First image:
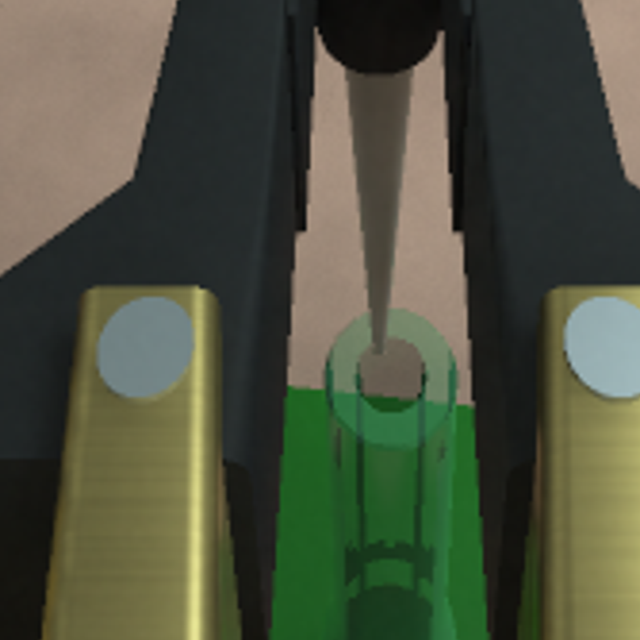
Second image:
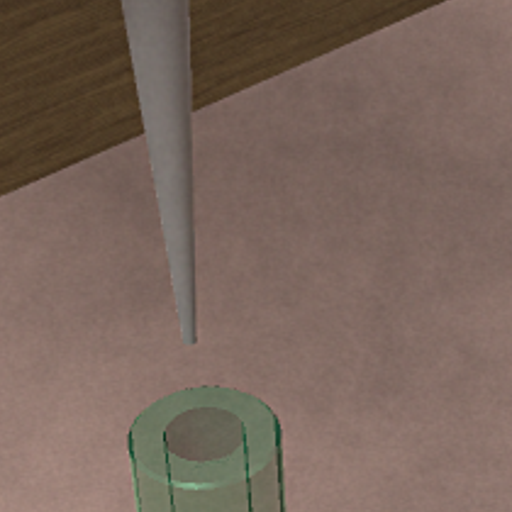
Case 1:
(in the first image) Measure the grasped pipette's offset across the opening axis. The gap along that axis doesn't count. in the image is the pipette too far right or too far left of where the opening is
too far left
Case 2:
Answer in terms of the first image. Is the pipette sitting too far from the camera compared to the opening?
No
